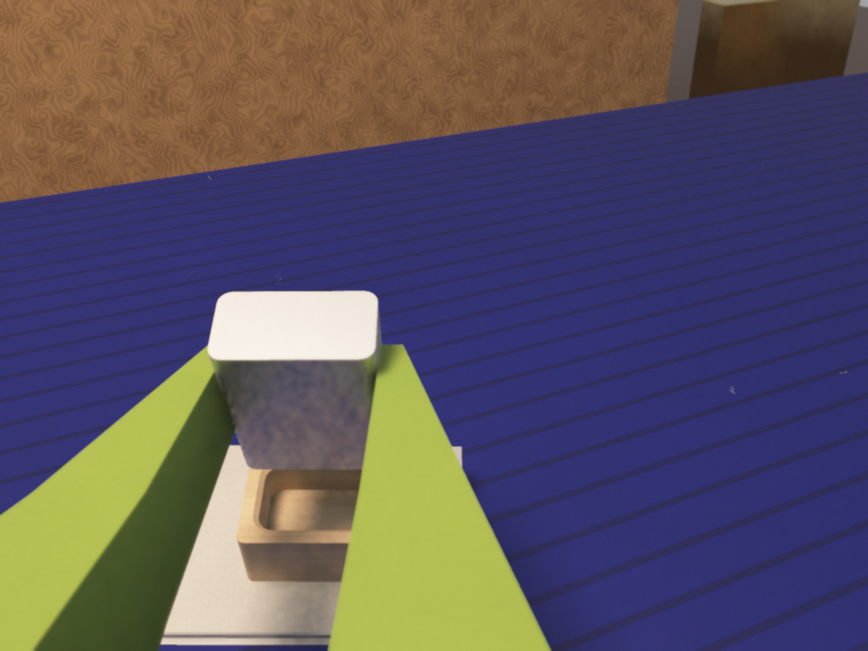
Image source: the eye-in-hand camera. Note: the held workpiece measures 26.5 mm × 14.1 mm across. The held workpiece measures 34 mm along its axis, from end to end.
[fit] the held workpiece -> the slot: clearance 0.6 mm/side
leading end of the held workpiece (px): (318, 437)
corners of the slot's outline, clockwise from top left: (266, 464), (399, 464), (396, 527), (255, 527)
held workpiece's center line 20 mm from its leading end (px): (305, 376)
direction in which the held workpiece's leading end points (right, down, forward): [0.01, 0.63, 0.78]
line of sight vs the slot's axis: 35.7 deg
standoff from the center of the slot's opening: 17 mm
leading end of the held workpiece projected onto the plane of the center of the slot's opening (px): (325, 488)
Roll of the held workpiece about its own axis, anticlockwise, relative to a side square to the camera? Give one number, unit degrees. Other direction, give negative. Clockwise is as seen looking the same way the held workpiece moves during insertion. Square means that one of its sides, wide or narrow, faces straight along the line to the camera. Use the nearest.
-14.8
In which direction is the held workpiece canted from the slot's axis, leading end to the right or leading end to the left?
right
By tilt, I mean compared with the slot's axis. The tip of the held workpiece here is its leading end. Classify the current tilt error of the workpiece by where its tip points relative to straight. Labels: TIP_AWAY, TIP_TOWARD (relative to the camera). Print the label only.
TIP_AWAY
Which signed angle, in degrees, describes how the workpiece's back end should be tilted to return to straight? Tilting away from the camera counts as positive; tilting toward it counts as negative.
+7.0°
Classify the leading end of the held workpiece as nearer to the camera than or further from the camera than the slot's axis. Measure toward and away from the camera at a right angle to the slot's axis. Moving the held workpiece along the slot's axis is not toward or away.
further
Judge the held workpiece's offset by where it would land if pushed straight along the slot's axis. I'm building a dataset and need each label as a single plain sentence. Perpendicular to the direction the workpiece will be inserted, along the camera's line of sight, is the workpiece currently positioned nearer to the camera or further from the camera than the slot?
It is positioned further from the camera.
